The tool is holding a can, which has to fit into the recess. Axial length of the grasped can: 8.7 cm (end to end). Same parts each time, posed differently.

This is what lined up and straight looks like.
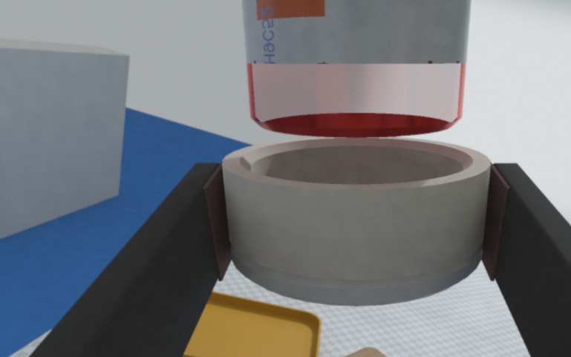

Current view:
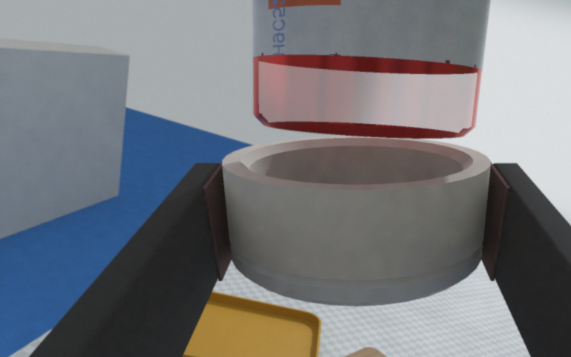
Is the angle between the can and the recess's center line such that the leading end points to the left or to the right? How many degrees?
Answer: 3.0° left

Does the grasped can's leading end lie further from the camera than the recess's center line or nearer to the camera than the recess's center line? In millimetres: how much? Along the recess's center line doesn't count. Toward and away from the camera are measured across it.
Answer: 5.5 mm nearer
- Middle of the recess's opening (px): (356, 155)
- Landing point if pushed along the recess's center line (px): (363, 160)
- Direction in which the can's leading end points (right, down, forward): [-0.05, 0.96, 0.26]
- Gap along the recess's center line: 7.1 mm

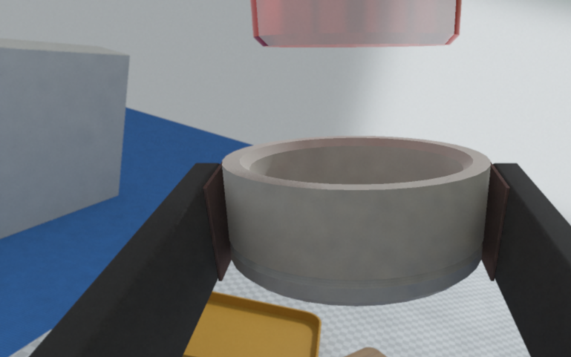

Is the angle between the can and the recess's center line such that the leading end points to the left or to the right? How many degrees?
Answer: 0.5° right

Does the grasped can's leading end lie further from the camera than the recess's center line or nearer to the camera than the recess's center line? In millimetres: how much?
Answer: 9.0 mm further
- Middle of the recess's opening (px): (356, 155)
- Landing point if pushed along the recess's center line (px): (356, 148)
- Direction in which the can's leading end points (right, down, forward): [0.01, 0.94, 0.34]
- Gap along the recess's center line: 24.6 mm

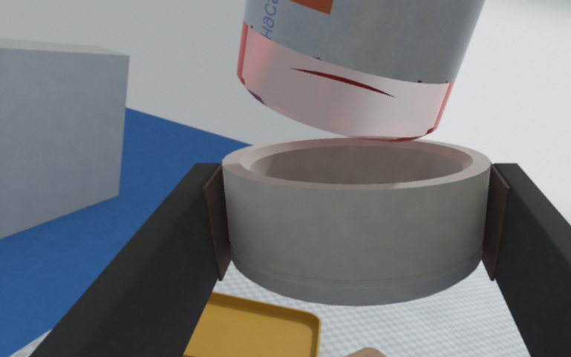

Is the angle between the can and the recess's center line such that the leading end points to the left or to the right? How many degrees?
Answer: 14.6° left

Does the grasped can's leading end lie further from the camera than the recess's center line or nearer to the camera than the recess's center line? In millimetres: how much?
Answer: 3.6 mm further
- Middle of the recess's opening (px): (356, 155)
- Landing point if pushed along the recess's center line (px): (340, 152)
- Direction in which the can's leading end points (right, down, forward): [-0.26, 0.83, 0.50]
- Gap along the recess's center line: 12.4 mm

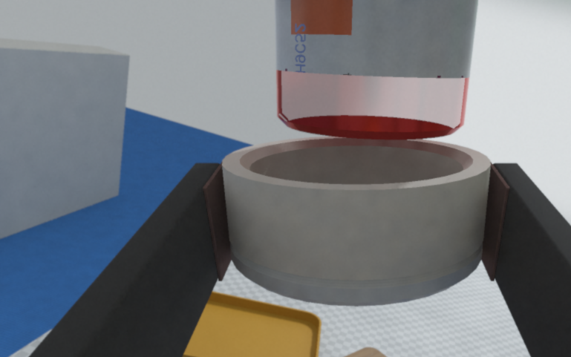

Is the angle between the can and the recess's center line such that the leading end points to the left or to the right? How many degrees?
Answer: 2.1° left

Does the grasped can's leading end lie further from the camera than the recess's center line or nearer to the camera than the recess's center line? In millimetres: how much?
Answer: 13.7 mm further
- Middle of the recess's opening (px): (356, 155)
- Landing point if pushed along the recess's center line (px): (369, 145)
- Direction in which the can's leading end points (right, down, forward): [-0.04, 0.94, 0.33]
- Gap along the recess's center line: 5.3 mm
